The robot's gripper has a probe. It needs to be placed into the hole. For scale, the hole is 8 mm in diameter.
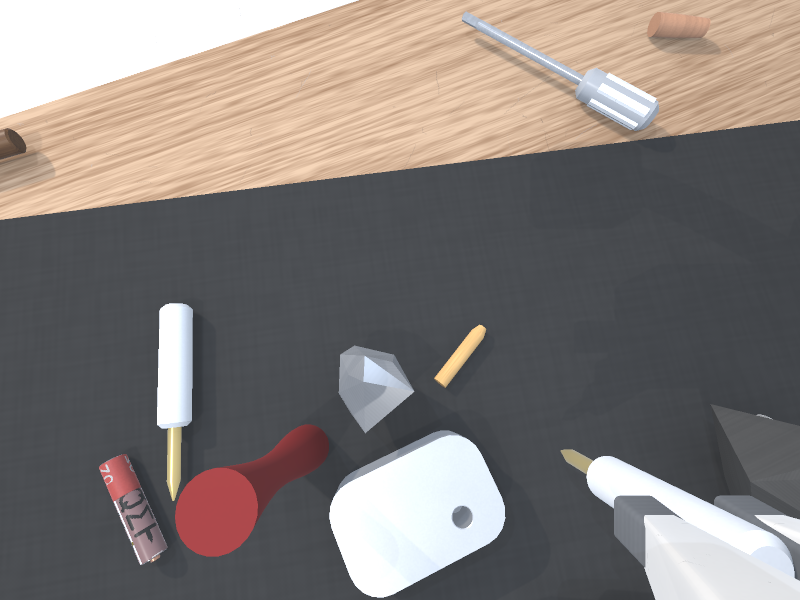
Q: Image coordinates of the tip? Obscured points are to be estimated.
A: [561, 450]
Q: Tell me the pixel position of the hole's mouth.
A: [462, 517]
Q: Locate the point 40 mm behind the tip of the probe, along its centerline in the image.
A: [623, 487]
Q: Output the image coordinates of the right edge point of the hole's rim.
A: [472, 517]
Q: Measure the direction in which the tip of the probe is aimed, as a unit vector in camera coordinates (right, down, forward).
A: [-0.04, 0.10, 0.99]
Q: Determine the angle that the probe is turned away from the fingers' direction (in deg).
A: 6.2°
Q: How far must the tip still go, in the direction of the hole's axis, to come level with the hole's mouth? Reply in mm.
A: 3.5 mm
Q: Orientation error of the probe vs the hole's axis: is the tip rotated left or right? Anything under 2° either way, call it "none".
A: none
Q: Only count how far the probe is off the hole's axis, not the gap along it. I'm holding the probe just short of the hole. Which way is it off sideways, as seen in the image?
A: Right.
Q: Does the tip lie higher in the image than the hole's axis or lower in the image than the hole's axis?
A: higher
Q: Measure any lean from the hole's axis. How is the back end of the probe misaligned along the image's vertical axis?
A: Tilted down
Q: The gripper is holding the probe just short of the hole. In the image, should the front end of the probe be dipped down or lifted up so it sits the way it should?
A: down
